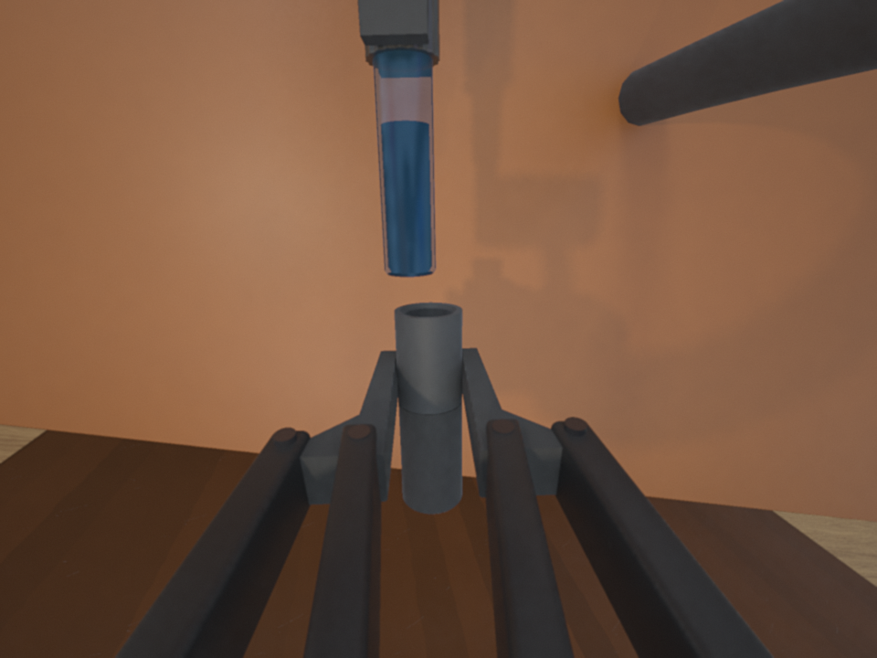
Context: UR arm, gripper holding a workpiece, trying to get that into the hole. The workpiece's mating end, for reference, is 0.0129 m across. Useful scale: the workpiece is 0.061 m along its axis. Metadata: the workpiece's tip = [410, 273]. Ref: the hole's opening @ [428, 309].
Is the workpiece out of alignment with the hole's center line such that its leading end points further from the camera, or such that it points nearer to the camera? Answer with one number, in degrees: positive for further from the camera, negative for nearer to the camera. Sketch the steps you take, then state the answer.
If it were straight, the workpiece would be seen about 81° from end-on
It's seen about 81° from end-on
Its rear end leans 81 - 81 = 0°
So: 0
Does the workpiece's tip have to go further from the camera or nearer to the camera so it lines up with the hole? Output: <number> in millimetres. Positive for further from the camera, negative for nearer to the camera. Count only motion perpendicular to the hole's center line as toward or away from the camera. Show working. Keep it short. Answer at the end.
Leading end at [410, 273], hole at [428, 309]
Gap along the axis ≈ 12.2 mm
Pushed straight in, it lands at [412, 320]
Its miss has a component of 10.1 px nearer to the camera
Scale that way ≈ 0.92 px/mm
Offset = 10.1 / 0.92 = 11.0 mm
So: +11.0
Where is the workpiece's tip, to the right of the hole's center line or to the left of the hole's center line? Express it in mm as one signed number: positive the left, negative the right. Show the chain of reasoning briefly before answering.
Leading end at [410, 273], hole at [428, 309]
Gap along the axis ≈ 12.2 mm
Pushed straight in, it lands at [412, 320]
Its miss has a component of 16.5 px to the left
Scale that way ≈ 3.69 px/mm
Offset = 16.5 / 3.69 = 4.5 mm
So: +4.5
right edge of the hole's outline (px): [452, 309]
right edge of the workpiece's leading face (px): [433, 272]
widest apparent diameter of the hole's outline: 49 px
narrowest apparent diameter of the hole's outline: 12 px
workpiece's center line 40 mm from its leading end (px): [403, 92]
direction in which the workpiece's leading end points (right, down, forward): [0.02, 0.96, 0.29]
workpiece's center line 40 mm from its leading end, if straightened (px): [404, 93]
